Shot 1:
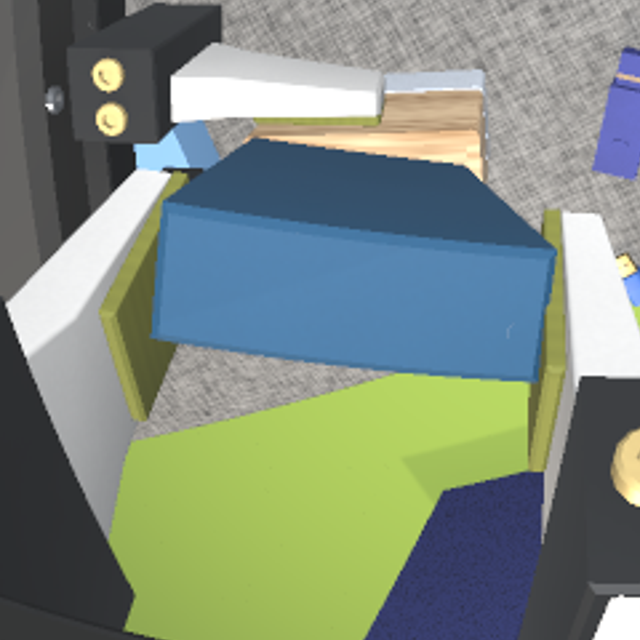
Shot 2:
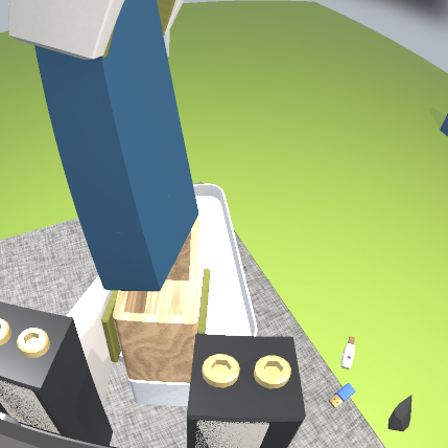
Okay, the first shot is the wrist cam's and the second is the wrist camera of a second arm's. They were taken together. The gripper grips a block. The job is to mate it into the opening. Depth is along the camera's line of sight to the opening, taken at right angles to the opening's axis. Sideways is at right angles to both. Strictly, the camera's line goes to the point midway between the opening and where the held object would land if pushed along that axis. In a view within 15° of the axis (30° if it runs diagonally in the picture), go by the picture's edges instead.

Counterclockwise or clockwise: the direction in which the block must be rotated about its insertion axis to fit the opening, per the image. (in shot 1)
counterclockwise
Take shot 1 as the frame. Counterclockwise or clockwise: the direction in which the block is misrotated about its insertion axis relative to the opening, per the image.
clockwise
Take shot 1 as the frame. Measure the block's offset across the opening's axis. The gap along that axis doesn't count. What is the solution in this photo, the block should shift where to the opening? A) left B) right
B
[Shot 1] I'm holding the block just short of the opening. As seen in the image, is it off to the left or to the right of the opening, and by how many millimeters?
To the left, 1.1 mm
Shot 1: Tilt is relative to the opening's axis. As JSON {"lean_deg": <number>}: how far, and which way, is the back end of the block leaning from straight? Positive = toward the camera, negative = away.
{"lean_deg": 16}
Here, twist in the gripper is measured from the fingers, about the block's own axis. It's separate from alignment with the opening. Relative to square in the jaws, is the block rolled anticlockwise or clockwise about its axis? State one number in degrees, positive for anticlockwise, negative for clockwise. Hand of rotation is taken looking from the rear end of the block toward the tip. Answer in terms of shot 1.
-3
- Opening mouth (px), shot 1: [362, 184]
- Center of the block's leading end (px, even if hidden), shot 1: [354, 189]
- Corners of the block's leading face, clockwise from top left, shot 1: [258, 142], [458, 168], [449, 233], [250, 207]
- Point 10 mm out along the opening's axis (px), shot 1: [354, 205]
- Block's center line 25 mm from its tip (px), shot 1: [353, 211]
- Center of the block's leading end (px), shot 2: [159, 249]
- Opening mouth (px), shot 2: [162, 258]
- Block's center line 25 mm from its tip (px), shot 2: [135, 159]
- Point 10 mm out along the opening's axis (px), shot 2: [161, 229]
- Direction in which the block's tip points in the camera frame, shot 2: [0.18, 0.94, 0.29]
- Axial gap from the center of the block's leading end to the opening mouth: 4.0 mm
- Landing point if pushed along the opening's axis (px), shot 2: [159, 260]
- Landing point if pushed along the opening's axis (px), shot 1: [357, 181]
